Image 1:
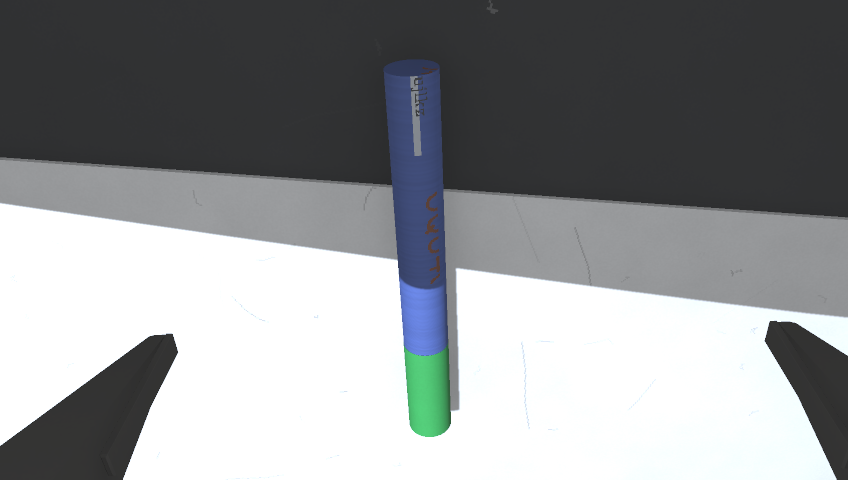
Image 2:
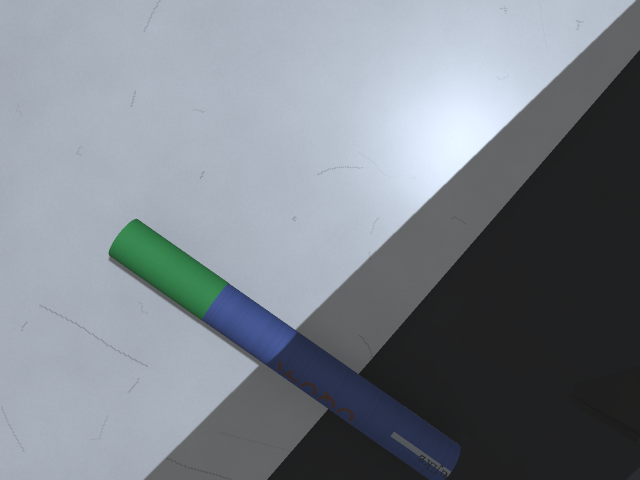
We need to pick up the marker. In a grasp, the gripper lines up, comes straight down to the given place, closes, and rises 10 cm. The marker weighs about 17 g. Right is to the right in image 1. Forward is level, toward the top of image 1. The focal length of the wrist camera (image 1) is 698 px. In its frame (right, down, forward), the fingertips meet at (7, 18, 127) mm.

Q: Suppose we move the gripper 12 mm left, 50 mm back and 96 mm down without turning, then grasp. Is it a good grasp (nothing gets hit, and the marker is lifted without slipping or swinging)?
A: Yes.
